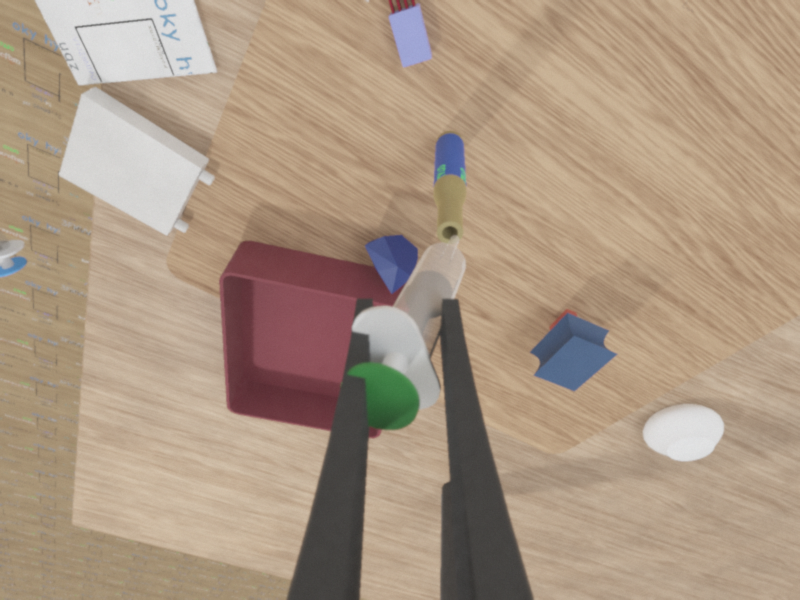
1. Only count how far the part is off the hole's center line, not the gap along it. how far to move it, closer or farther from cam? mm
farther, 3.3 mm
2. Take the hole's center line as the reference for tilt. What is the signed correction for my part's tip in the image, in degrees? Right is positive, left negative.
-11.0°
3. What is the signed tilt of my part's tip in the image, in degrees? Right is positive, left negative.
11.0°
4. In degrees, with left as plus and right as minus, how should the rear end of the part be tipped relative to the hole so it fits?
-11.0°
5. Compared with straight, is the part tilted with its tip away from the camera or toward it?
It's tilted with its tip away from the camera.
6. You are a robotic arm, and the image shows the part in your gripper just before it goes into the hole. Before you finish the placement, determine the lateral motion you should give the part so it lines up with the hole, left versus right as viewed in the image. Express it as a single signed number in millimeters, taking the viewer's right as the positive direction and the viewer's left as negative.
-2.2 mm
